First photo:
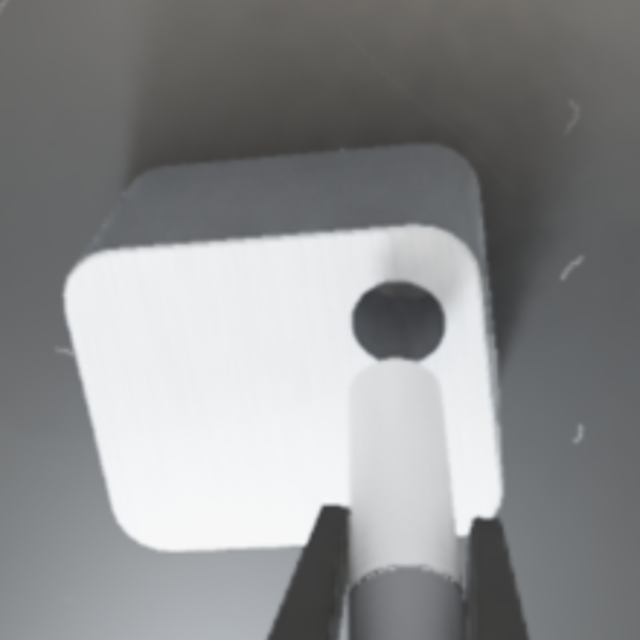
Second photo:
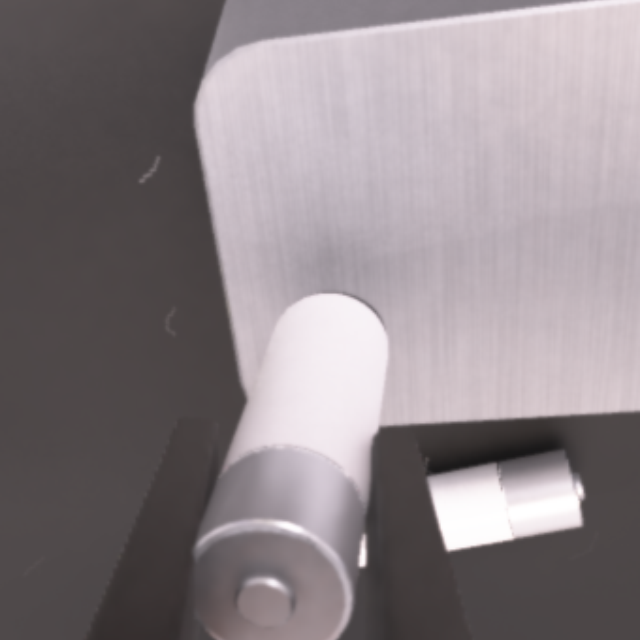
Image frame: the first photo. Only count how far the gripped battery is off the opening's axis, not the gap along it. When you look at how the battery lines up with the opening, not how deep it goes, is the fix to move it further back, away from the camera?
No
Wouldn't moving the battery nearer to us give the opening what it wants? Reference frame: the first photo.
Yes
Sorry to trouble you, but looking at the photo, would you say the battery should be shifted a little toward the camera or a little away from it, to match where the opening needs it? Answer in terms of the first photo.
toward
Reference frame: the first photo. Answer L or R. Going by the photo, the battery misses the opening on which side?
R
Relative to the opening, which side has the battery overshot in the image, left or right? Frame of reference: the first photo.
Right
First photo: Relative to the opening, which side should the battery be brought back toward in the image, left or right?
Left
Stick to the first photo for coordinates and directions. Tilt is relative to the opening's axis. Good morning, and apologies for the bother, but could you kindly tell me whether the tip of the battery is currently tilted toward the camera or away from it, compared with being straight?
Toward
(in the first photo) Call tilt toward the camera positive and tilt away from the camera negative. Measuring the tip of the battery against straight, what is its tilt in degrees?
+10°
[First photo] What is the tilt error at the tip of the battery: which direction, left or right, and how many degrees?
Left, 6°
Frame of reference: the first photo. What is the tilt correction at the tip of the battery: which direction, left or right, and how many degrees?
Right, 6°
